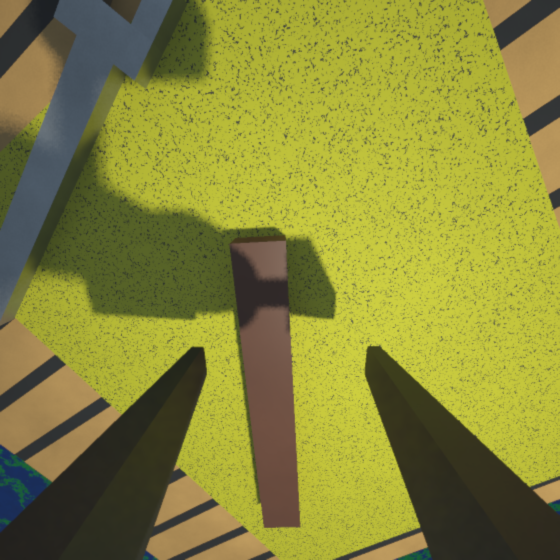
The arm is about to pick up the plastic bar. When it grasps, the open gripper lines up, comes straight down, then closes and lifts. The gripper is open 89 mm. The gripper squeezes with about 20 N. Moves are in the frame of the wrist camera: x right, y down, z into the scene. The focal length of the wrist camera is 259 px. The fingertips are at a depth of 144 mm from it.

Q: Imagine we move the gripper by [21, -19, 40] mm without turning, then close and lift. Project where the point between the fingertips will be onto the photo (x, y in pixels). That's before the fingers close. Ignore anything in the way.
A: [313, 315]

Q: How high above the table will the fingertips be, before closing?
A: 6 mm

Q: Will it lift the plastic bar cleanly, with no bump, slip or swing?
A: No.

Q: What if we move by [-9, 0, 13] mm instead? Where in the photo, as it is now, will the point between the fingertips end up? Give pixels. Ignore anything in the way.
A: [270, 353]

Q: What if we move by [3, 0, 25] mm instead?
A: [288, 348]

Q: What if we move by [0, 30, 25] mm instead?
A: [284, 394]

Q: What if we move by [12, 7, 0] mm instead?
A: [306, 372]
